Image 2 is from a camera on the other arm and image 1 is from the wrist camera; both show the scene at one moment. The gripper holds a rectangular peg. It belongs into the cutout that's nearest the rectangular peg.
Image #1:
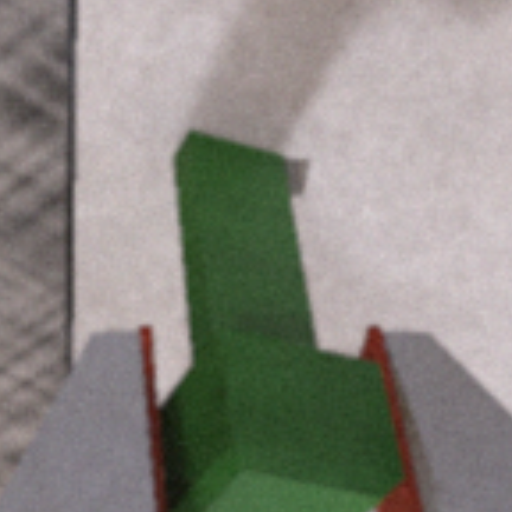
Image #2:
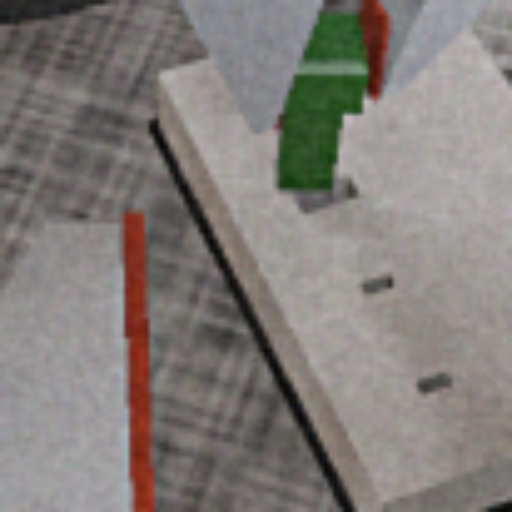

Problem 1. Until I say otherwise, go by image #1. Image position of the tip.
[227, 153]
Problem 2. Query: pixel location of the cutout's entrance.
[249, 176]
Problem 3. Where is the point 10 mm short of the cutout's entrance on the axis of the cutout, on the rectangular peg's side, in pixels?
[259, 273]
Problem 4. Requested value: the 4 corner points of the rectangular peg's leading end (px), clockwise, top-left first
[189, 126], [282, 152], [263, 178], [172, 154]
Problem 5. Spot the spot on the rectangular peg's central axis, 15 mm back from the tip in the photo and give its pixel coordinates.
[248, 307]
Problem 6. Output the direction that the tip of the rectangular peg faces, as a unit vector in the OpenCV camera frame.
[0.00, -0.70, 0.72]
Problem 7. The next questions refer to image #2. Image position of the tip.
[304, 182]
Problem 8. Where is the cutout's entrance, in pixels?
[325, 194]
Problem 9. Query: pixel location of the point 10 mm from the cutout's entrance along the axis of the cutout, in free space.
[329, 150]
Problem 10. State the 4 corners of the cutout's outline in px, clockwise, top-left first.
[290, 192], [347, 173], [360, 196], [302, 215]
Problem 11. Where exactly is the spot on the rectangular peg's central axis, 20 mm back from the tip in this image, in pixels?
[315, 91]
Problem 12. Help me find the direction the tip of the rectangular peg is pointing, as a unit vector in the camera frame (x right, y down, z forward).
[0.00, 0.73, 0.69]
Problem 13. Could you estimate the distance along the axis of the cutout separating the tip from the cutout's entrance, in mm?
0
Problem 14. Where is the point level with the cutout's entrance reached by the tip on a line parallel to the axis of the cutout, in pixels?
[303, 183]
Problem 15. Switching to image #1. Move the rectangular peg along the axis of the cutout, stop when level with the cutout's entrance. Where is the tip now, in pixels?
[227, 150]
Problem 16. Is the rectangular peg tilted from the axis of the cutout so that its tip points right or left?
Left
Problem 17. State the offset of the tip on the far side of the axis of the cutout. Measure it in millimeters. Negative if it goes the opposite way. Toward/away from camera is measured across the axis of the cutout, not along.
-3
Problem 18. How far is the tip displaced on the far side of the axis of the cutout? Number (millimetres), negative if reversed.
-3
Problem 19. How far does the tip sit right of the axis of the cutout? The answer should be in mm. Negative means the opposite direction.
-2
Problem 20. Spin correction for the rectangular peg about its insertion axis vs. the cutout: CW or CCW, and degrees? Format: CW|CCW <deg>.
CCW 20.3
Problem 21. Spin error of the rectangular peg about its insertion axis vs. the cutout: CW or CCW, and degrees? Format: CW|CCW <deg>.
CW 20.3
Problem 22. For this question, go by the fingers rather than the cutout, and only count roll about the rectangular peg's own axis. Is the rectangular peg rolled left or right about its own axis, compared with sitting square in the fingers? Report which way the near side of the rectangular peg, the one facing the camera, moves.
Right
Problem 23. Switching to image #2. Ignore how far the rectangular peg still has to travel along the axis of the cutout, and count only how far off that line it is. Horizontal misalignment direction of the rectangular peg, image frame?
left
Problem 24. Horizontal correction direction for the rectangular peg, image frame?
right
